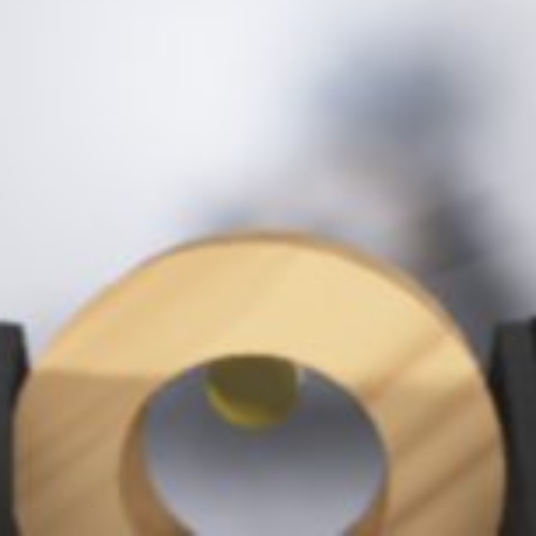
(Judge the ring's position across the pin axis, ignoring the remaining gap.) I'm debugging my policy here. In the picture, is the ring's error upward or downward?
Downward

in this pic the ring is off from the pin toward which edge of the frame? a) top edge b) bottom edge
b

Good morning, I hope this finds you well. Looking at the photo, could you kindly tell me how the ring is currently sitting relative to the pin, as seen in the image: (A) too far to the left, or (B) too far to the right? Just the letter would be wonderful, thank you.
B

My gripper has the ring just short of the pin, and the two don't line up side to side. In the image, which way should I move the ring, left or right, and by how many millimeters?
Left, 1.7 mm
